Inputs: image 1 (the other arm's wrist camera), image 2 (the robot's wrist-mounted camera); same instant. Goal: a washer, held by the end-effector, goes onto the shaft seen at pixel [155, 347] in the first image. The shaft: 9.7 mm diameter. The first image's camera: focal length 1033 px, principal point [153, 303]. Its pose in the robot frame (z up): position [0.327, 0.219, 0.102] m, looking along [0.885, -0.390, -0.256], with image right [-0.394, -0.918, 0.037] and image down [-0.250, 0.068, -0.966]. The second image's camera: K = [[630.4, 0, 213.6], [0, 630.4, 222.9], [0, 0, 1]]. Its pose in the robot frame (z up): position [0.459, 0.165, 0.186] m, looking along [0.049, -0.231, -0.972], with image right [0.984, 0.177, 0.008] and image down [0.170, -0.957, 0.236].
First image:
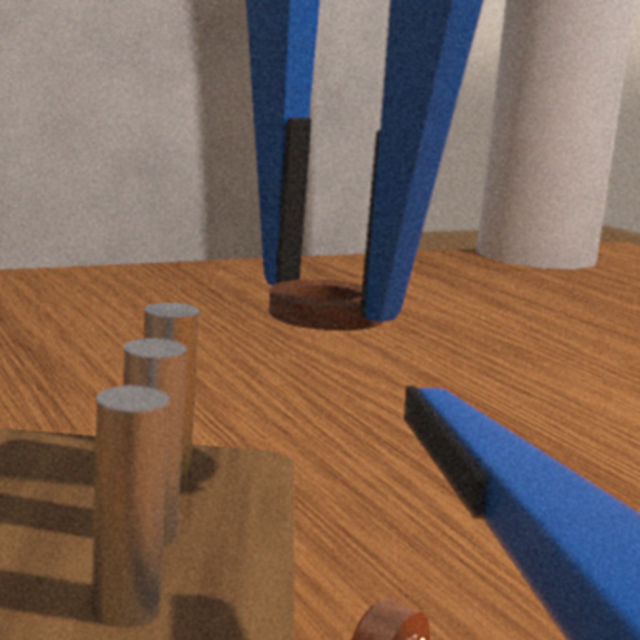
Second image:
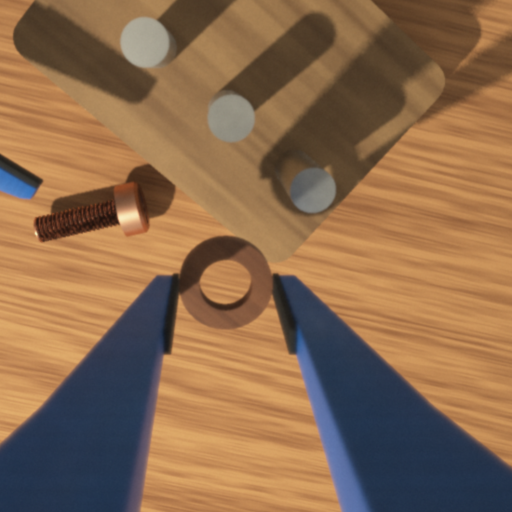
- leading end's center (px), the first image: [326, 315]
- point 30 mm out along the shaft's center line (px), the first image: [162, 152]
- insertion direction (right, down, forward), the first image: [-0.04, 0.97, 0.26]
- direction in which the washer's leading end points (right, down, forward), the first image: [-0.02, 0.97, 0.24]
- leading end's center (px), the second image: [225, 279]
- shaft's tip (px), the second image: [231, 118]
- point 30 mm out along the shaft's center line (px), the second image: [237, 132]
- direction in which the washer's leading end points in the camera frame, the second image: [-0.03, -0.23, 0.97]
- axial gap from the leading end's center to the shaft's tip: 0.12 cm
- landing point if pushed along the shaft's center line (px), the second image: [225, 277]
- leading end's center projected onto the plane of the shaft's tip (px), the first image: [326, 322]

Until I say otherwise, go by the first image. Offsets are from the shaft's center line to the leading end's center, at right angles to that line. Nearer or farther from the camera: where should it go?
nearer

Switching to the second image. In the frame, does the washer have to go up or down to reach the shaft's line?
It has to go up in the frame.
